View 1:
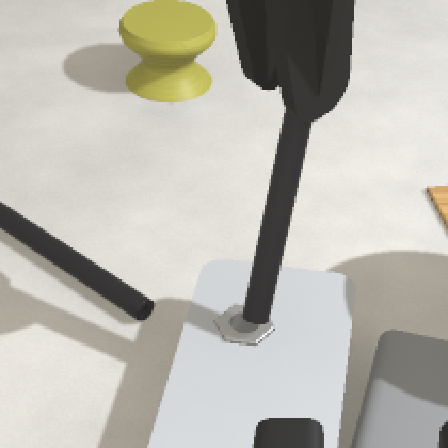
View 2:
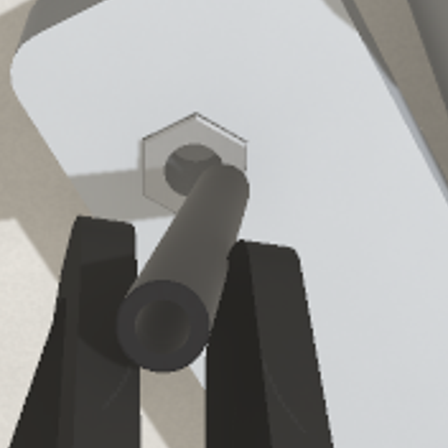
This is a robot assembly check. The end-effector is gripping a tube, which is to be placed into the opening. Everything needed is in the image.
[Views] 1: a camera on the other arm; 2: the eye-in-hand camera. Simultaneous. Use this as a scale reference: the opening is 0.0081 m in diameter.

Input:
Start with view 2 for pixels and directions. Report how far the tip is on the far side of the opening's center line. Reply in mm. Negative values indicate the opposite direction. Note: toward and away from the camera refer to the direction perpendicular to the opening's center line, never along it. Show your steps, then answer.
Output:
View 2: tip at [222, 190], opening at [194, 171]
View 1: tip at [255, 318], opening at [244, 322]
Let g be the gap along the axis, d the offset away from view 2's camera, and s the offset to the right in view 2
s ≈ 3.9 mm
In view 2 it looks 2.4 mm out along the axis: 0.43 g + 0.9 d - 0.02 s = 2.4
In view 1 it looks 1.2 mm out along the axis: 0.73 g - 0.55 d - 0.41 s = 1.2
Solving: g = 4.3 mm, d = 0.7 mm
So: 0.7
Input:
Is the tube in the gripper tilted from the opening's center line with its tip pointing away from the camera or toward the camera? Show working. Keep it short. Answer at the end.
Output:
If it were straight, the tube would be seen about 26° from end-on
It's seen about 7° from end-on
Its tail end leans 26 - 7 = 19° toward the camera, so its tip points away from the camera
So: Away
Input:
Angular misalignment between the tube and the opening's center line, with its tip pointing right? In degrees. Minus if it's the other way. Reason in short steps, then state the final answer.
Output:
Tip at [222, 190]
50 mm back along its center line: [196, 249]
If it were straight, that would be at [223, 405]
The difference has a component of 29.4 px left
At about 9.91 px/mm, that's 29.4 / 9.91 = 3.0 mm
Its tail end leans asin(3.0 / 50) = 3° that way, so its tip points right
So: 3
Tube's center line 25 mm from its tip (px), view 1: [274, 229]
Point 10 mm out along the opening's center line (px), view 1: [246, 294]
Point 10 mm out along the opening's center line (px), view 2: [193, 204]
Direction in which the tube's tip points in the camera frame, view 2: [0.00, -0.09, 1.00]
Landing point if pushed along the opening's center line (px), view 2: [222, 176]
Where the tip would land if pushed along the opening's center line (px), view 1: [254, 330]
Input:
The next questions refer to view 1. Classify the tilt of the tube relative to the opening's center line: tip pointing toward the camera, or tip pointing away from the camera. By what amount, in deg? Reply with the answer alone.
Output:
18 degrees toward
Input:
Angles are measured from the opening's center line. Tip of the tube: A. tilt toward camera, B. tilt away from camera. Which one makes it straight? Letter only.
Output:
B
